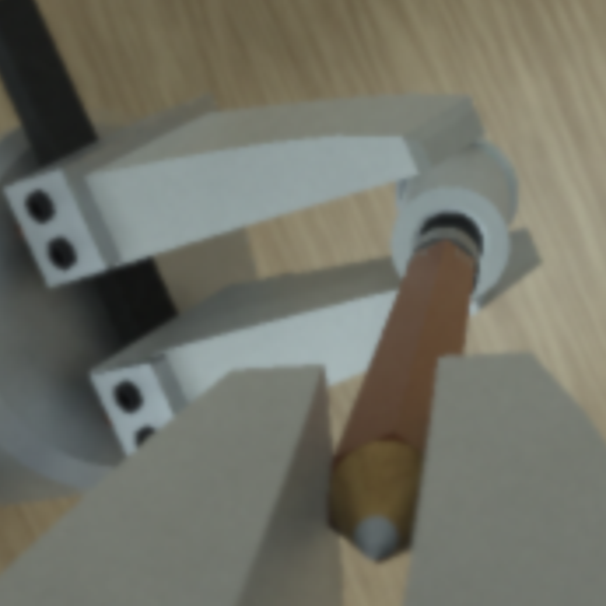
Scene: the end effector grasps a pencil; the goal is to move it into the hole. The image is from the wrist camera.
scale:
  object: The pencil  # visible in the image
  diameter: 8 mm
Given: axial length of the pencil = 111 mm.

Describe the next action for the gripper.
Swing the pencil's tail end 5° down in the image, pivoting on its leading end. Move the pencil 3 mm down in the image. Then slide it straight in.
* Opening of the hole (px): (450, 245)
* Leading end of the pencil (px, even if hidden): (445, 260)
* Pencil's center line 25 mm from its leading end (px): (437, 295)
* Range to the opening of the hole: 23.0 cm
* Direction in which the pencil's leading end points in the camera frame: [-0.01, -0.01, 1.00]

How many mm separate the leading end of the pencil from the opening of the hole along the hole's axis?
Can't tell exactly when looking along the axis: roughly 1 to 25 mm. A look from the side would help.
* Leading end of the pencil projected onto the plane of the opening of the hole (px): (451, 223)
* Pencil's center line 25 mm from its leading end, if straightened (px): (437, 317)
